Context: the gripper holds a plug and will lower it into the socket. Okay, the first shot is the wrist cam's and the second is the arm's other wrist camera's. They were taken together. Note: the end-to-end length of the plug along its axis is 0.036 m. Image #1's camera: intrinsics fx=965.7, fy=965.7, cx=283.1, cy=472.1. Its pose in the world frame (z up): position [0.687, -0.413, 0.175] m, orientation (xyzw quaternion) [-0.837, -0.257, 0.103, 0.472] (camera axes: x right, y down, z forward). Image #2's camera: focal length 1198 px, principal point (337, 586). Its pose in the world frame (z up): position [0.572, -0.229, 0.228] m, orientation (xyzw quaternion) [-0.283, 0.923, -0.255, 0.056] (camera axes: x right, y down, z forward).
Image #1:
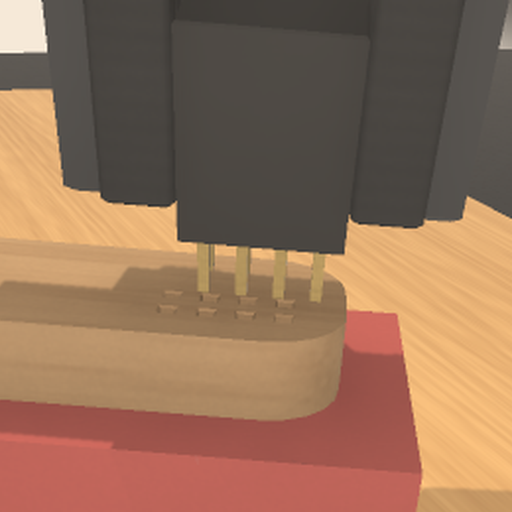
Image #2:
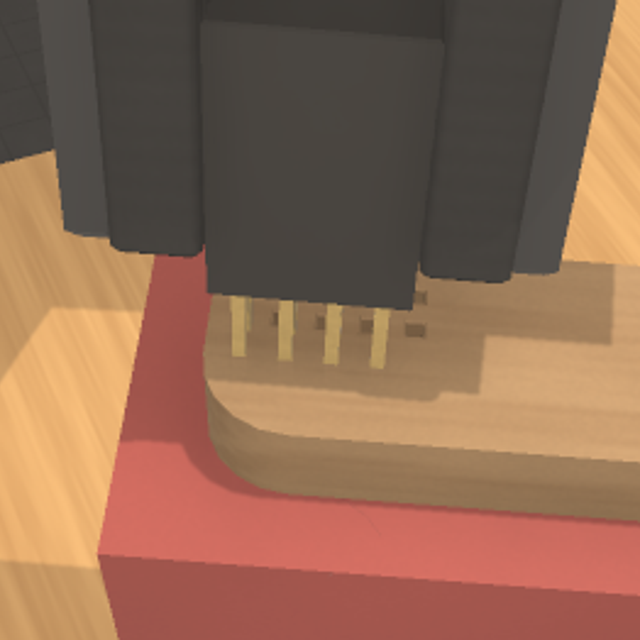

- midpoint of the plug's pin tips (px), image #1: (261, 282)
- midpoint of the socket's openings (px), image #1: (227, 306)
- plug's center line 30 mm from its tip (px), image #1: (271, 66)
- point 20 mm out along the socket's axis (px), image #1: (233, 152)
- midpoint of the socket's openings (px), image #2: (349, 306)
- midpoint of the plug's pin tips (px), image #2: (310, 344)
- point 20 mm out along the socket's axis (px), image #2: (359, 167)
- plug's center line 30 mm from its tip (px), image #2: (323, 77)
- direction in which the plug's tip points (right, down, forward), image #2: [-0.06, 0.69, 0.72]
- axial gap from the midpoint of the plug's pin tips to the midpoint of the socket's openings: 1 mm
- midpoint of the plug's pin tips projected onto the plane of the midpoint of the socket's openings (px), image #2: (309, 350)
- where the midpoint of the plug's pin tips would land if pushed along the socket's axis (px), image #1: (260, 289)

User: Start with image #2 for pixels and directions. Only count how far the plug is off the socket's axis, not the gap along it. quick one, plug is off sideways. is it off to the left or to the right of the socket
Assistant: to the left

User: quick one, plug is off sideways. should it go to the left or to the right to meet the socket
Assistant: to the right

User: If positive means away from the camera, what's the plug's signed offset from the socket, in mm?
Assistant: -7 mm

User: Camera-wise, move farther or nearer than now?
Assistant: Farther

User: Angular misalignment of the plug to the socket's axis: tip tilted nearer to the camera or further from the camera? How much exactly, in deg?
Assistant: nearer, 14 degrees

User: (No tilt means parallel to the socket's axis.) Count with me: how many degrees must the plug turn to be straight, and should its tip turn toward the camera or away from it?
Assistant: 14 degrees, away from the camera.
